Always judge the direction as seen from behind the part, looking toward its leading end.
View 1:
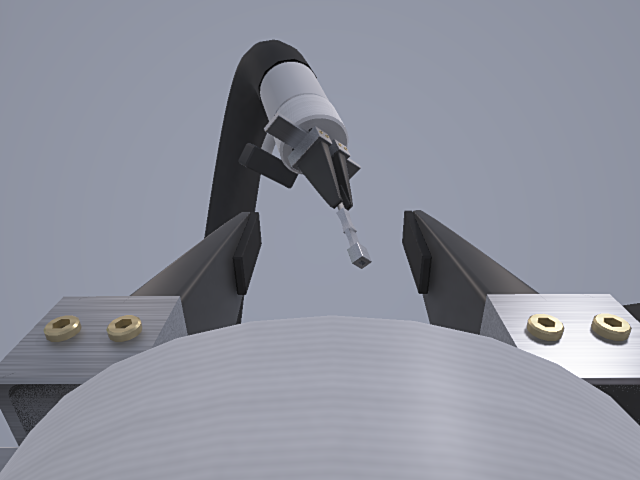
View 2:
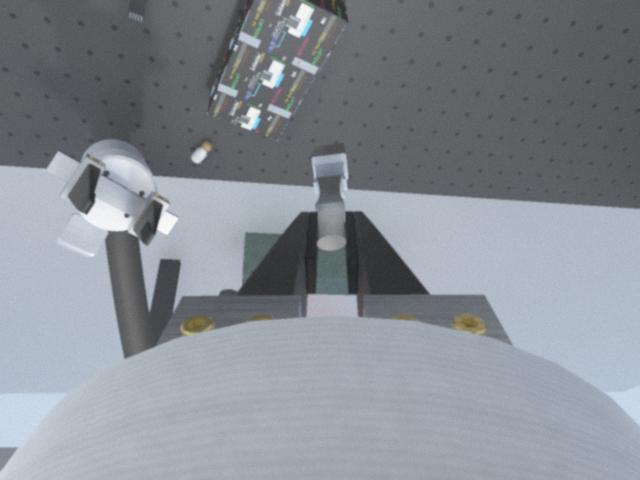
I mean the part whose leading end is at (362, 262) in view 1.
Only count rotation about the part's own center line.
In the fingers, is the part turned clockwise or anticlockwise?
Anticlockwise
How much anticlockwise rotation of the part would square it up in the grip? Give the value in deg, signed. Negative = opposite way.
-6
